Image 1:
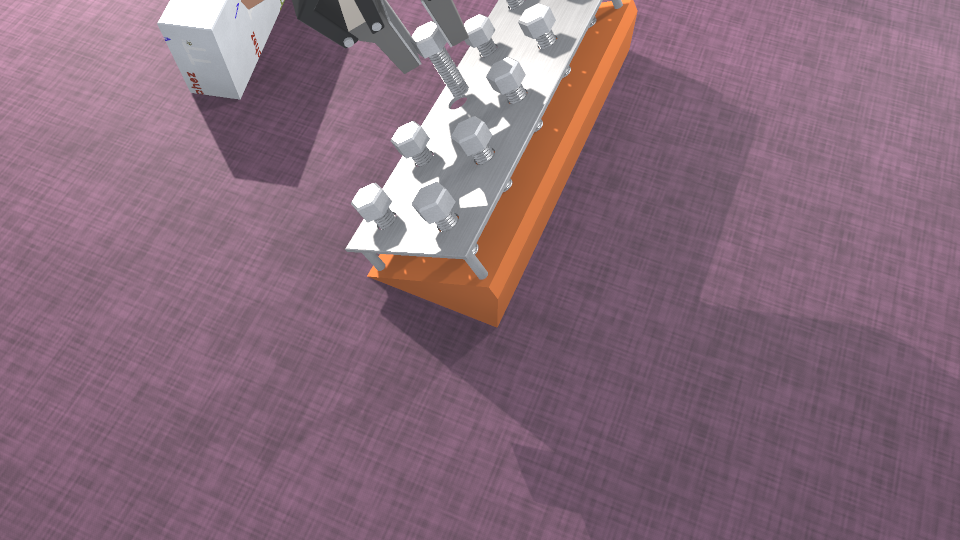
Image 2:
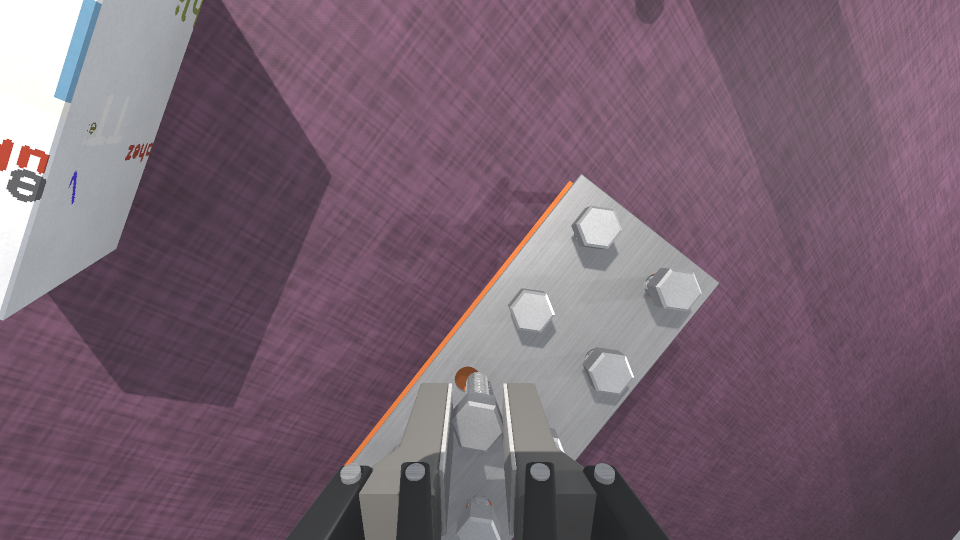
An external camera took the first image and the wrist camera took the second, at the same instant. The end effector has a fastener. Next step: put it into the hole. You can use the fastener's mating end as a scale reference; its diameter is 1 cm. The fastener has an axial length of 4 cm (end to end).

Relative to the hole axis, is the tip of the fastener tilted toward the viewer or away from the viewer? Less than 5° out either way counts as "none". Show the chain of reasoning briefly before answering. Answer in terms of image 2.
Tip at (477, 382)
30 mm back along its center line: (477, 414)
If it were straight, that would be at (476, 412)
The difference has a component of 2.1 px away from the viewer
At about 2.86 px/mm, that's 2.1 / 2.86 = 0.7 mm
Its rear end leans asin(0.7 / 30) = 1° that way, so its tip points toward the viewer
Final answer: none
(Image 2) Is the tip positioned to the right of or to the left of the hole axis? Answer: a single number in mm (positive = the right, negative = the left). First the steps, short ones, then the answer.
Tip at (477, 382), hole at (467, 379)
Gap along the axis ≈ 4.4 mm
Pushed straight in, it lands at (477, 379)
Its miss has a component of 10.1 px to the right
Scale that way ≈ 2.29 px/mm
Offset = 10.1 / 2.29 = 4.4 mm
Final answer: 4.4
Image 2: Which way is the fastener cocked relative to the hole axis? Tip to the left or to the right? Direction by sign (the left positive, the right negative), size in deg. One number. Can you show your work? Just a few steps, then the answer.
Tip at (477, 382)
30 mm back along its center line: (477, 414)
If it were straight, that would be at (476, 412)
The difference has a component of 1.3 px to the right
At about 2.89 px/mm, that's 1.3 / 2.89 = 0.4 mm
Its rear end leans asin(0.4 / 30) = 1° that way, so its tip points to the left
Final answer: 1
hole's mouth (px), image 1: (457, 102)
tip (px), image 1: (460, 91)
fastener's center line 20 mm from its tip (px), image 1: (443, 62)
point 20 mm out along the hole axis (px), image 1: (439, 73)
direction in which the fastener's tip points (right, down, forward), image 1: [0.44, 0.59, 0.68]
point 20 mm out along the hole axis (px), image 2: (465, 396)
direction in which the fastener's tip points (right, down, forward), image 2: [0.00, -0.05, 1.00]
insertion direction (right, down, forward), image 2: [0.01, -0.02, 1.00]
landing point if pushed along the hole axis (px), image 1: (464, 97)
